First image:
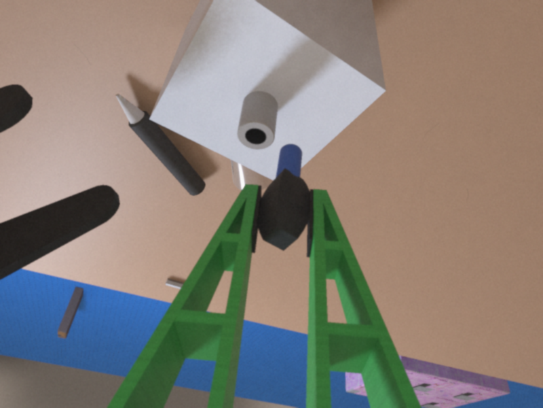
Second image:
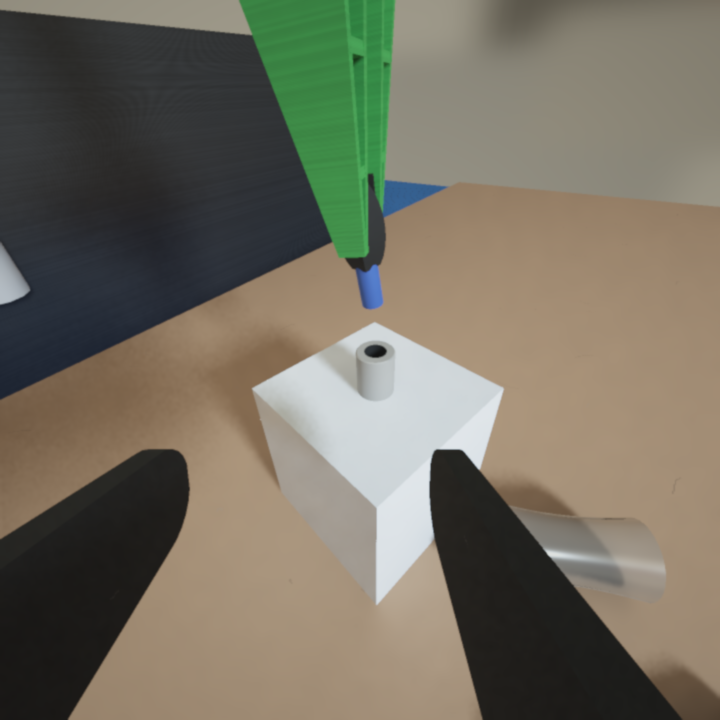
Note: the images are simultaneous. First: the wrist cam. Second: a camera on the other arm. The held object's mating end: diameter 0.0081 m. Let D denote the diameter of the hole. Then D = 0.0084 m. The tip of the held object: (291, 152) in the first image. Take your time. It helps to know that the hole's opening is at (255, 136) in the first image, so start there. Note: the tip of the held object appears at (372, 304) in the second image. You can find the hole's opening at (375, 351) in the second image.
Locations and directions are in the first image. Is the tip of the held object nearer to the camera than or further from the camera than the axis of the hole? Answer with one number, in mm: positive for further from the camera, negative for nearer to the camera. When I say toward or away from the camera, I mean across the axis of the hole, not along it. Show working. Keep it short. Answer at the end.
The first image: tip at (291, 152), hole at (255, 136)
The second image: tip at (372, 304), hole at (375, 351)
Let g be the gap along the axis, d the offset away from the first image's camera, and s the offset to the right in the first image
s ≈ 13.6 mm
In the first image it looks 3.7 mm out along the axis: 0.68 g + 0.73 d - 0.05 s = 3.7
In the second image it looks 17.8 mm out along the axis: 0.81 g - 0.16 d + 0.57 s = 17.8
Solving: g = 11.5 mm, d = -4.7 mm
Answer: -4.7
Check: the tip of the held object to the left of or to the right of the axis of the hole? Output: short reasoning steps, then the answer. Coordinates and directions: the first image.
Tip at (291, 152), hole at (255, 136)
Gap along the axis ≈ 11.5 mm
Pushed straight in, it lands at (292, 130)
Its miss has a component of 36.0 px to the right
Scale that way ≈ 2.64 px/mm
Offset = 36.0 / 2.64 = 13.6 mm
Answer: Right
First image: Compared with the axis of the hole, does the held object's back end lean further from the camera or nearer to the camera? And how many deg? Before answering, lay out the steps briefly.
If it were straight, the held object would be seen about 45° from end-on
It's seen about 37° from end-on
Its back end leans 45 - 37 = 8° nearer to the camera, so its tip points further from the camera
Answer: 8° nearer
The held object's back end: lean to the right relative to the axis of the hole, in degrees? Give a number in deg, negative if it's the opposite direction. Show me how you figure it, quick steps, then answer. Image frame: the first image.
Tip at (291, 152)
30 mm back along its center line: (283, 211)
If it were straight, that would be at (286, 221)
The difference has a component of 4.1 px to the left
At about 3.25 px/mm, that's 4.1 / 3.25 = 1.3 mm
Its back end leans asin(1.3 / 30) = 2° that way, so its tip points to the right
Answer: -2
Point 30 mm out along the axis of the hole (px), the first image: (246, 197)
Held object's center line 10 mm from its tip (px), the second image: (368, 279)
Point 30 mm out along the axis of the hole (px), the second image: (375, 274)
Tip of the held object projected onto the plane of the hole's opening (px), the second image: (373, 329)
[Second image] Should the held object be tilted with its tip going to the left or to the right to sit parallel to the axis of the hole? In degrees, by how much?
8° left
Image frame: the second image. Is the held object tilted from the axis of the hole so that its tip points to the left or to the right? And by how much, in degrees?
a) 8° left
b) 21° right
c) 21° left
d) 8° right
d
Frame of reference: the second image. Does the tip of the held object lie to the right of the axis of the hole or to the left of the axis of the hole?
Left
